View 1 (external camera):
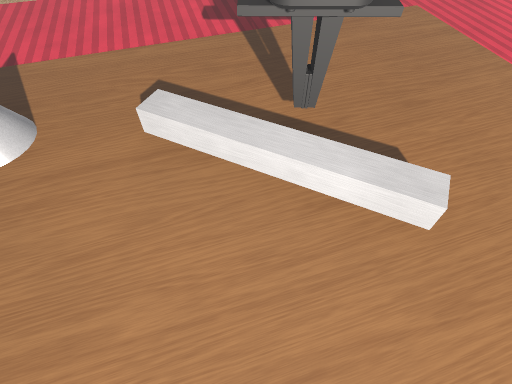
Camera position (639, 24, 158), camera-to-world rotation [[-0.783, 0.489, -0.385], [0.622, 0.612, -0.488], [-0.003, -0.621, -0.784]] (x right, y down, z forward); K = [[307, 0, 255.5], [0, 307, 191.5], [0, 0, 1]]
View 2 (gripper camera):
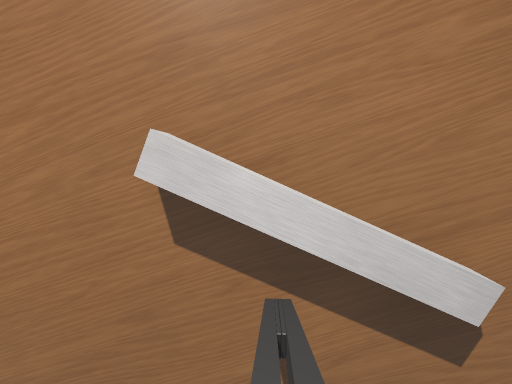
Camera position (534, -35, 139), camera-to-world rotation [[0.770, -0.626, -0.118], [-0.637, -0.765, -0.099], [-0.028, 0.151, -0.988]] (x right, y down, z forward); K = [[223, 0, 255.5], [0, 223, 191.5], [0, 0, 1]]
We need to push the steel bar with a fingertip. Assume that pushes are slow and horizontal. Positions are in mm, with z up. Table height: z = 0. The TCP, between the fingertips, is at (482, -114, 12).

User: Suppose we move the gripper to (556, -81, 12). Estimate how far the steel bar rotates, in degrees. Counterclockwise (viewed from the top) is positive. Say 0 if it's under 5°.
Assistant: 24
